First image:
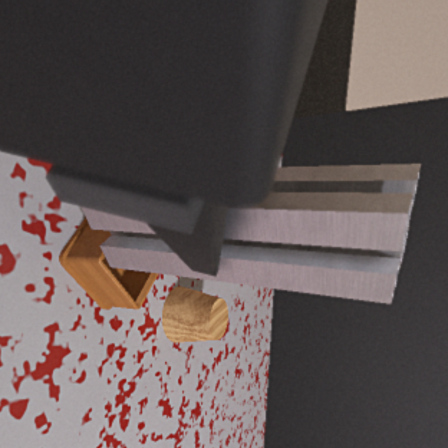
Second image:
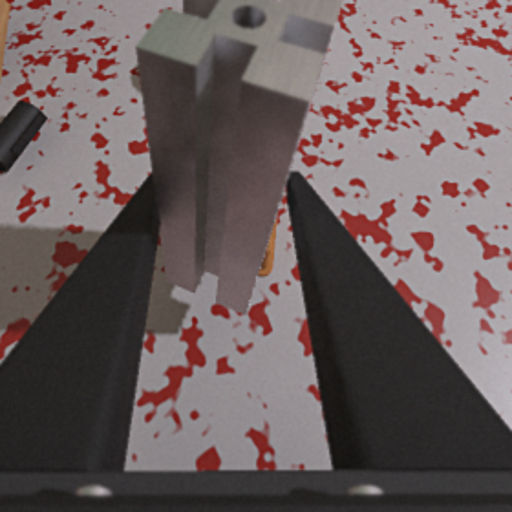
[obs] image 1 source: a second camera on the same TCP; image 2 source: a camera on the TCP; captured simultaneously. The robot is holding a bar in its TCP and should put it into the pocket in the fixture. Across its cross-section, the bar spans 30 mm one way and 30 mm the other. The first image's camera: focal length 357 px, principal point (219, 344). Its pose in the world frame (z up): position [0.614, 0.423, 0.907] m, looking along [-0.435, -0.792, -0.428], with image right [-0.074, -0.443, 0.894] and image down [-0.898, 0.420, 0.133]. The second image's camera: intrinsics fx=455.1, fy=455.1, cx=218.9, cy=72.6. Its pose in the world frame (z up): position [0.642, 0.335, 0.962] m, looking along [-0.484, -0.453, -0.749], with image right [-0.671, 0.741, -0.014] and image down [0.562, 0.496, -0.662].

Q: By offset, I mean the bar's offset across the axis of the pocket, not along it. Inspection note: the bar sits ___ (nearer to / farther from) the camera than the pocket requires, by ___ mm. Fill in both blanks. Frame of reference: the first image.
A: Nearer to, 17.8 mm
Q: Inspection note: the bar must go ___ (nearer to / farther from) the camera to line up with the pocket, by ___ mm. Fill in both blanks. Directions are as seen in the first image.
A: Farther from, 17.8 mm
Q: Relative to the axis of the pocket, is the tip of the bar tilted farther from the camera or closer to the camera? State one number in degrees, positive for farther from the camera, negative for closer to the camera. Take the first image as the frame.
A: 1
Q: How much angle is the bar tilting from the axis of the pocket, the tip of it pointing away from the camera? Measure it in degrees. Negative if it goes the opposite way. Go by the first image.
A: 1
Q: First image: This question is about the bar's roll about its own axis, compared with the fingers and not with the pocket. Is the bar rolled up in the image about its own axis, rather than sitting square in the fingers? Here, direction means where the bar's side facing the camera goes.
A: yes
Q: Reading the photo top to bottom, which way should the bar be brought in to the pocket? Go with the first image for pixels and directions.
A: Toward the bottom
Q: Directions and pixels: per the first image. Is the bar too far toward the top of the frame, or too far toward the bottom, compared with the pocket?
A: Too far toward the top
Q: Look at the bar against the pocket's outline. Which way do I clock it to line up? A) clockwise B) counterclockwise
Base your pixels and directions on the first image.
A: B
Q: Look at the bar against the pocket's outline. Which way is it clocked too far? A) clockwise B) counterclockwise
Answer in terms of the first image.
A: A
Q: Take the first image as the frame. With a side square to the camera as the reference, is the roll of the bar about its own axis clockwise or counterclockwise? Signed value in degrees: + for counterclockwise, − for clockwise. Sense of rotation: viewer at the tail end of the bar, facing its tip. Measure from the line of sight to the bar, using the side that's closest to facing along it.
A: 31
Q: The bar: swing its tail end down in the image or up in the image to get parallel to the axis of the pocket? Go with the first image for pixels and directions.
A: up
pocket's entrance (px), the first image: (136, 259)
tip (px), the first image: (116, 219)
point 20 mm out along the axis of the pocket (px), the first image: (169, 261)
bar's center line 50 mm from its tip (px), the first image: (214, 224)
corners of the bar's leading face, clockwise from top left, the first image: (79, 203), (123, 170), (146, 232), (110, 267)
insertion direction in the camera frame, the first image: [-0.89, -0.13, 0.43]
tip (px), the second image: (220, 257)
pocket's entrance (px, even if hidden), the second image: (229, 199)
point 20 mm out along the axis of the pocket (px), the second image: (230, 176)
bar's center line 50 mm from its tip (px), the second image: (228, 193)
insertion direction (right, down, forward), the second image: [0.01, 0.66, 0.75]
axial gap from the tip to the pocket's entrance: 4.5 mm
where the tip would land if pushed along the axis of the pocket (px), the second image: (220, 262)
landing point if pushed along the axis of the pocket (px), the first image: (109, 219)
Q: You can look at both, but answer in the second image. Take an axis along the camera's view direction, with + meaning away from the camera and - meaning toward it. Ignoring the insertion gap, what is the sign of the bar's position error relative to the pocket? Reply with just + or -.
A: -
